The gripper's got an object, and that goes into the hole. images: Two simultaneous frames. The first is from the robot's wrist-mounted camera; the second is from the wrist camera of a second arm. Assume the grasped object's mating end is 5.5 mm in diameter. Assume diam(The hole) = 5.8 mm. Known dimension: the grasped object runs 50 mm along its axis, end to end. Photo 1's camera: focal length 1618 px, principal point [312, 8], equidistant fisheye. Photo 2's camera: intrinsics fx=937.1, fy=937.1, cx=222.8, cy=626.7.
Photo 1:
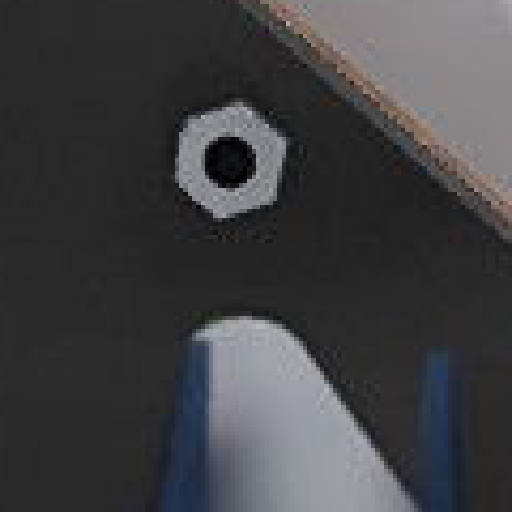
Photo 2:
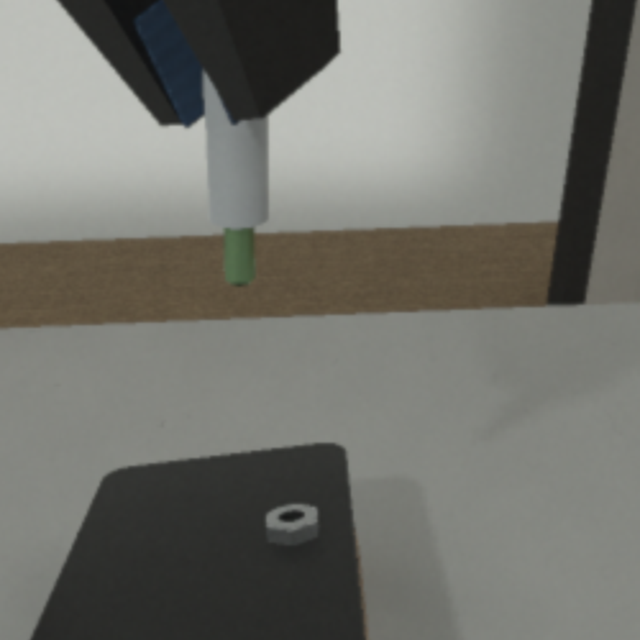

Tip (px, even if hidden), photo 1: [222, 348]
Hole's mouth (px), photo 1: [229, 162]
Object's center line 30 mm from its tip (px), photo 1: [288, 479]
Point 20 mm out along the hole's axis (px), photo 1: [212, 192]
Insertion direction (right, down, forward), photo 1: [0.03, -0.05, 1.00]
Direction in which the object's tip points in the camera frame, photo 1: [-0.18, -0.05, 0.98]
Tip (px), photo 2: [240, 282]
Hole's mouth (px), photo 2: [291, 516]
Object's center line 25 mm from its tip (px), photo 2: [236, 128]
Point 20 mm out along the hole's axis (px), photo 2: [279, 427]
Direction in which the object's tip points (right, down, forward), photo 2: [0.03, 0.75, 0.66]
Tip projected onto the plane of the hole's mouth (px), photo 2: [276, 532]
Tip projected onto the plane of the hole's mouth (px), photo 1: [260, 227]
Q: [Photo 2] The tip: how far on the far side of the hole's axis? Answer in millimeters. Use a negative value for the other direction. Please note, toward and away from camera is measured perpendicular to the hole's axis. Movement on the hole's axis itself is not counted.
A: -6.9
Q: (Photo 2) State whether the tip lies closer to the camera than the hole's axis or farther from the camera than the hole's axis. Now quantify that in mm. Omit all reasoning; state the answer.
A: Closer, 6.9 mm
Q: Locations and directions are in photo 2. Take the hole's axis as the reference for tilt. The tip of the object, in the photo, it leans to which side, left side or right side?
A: left
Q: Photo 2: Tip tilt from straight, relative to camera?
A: 10° away from the camera.
